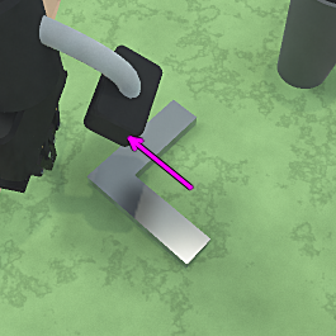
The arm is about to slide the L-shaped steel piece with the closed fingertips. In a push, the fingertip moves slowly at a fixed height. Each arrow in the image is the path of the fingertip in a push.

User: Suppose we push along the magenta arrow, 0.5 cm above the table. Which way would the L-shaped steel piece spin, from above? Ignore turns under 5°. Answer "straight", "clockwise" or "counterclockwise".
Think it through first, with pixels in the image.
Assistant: The push goes from (190, 187) to (130, 138).
In the image, it goes mostly left.
The center of mass is at (150, 179).
The push's line passes above the center of mass.
Pushing left, above the center of mass, turns it counterclockwise.
Answer: counterclockwise
